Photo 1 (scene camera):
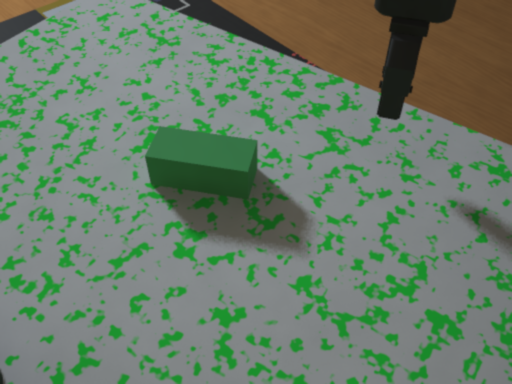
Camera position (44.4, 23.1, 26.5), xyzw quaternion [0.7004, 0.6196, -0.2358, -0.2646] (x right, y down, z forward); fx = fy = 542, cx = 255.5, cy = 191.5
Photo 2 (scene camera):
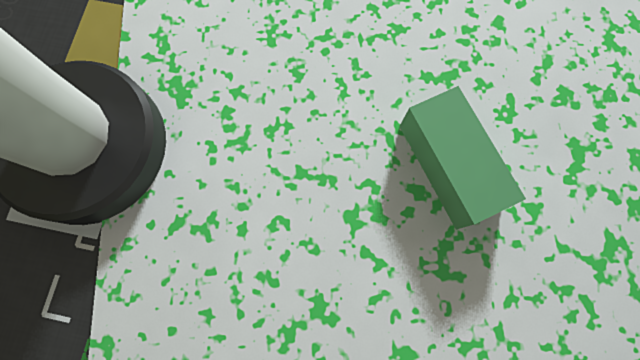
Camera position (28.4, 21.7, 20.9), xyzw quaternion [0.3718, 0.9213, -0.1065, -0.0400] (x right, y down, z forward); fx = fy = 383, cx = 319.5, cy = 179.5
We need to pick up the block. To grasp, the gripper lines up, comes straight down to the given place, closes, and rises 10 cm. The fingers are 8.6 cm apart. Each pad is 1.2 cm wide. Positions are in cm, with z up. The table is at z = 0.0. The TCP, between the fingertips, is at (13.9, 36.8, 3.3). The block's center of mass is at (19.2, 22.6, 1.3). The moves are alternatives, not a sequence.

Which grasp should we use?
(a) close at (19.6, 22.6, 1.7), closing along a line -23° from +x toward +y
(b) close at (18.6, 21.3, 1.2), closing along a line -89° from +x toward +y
(a)

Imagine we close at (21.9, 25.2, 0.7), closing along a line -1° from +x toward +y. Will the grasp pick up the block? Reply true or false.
false
